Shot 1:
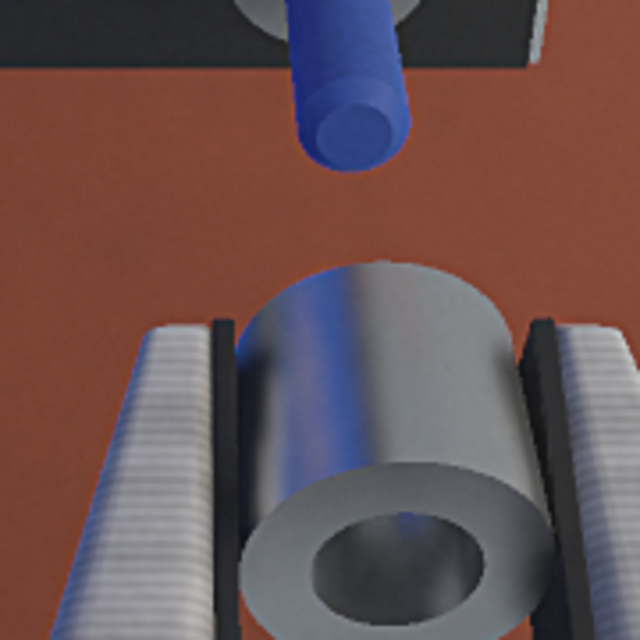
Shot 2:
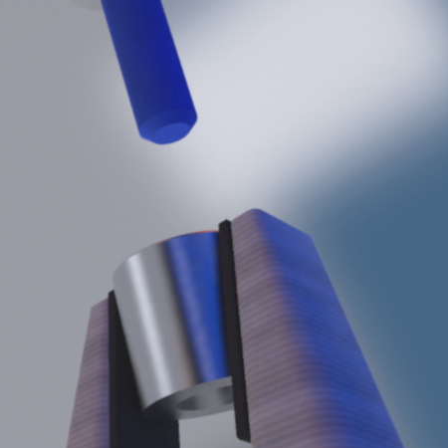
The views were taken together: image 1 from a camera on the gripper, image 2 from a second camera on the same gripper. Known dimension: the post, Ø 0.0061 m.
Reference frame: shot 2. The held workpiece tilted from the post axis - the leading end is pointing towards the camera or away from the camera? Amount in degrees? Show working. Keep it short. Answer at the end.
If it were straight, the held workpiece would be seen about 71° from end-on
It's seen about 69° from end-on
Its tail end leans 71 - 69 = 2° towards the camera, so its leading end points away from the camera
Answer: 2° away

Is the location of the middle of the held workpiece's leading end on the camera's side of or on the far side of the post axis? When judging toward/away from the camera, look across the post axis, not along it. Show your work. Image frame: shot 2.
Shot 2: leading end at x=184, y=262, post at x=171, y=134
Shot 1: leading end at x=371, y=366, post at x=354, y=136
Let g be the gap along the axis, d the offset away from shot 2's camera, and s the offset to the right in shot 2
s ≈ -2.3 mm
In shot 2 it looks 11.4 mm out along the axis: 0.89 g + 0.45 d + 0.01 s = 11.4
In shot 1 it looks 11.0 mm out along the axis: 0.56 g - 0.55 d - 0.62 s = 11.0
Solving: g = 14.3 mm, d = -2.9 mm
Answer: camera's side

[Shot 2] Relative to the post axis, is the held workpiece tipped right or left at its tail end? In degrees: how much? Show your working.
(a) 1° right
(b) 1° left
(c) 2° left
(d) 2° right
Leading end at x=184, y=262
10 mm back along its center line: x=210, y=365
If it were straight, that would be at x=214, y=365
The difference has a component of 3.3 px left
At about 11.45 px/mm, that's 3.3 / 11.45 = 0.3 mm
Its tail end leans asin(0.3 / 10) = 2° that way, so its leading end points right
Answer: c
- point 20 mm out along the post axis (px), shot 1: x=387, y=386
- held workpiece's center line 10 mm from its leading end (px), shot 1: x=390, y=520
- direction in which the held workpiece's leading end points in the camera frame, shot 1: [-0.01, -0.69, 0.72]
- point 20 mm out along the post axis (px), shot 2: x=227, y=320
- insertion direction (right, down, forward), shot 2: [-0.23, -0.91, 0.33]
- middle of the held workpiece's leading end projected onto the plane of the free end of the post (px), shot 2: x=144, y=127
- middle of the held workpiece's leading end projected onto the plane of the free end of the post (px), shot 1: x=349, y=193

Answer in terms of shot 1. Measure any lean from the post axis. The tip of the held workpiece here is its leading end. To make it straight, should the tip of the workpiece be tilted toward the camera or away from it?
The tip should be tilted 2° away from the camera.

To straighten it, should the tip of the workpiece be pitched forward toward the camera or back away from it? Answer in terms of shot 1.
The tip should be pitched back away from the camera.

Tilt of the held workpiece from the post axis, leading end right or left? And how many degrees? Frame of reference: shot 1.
0°
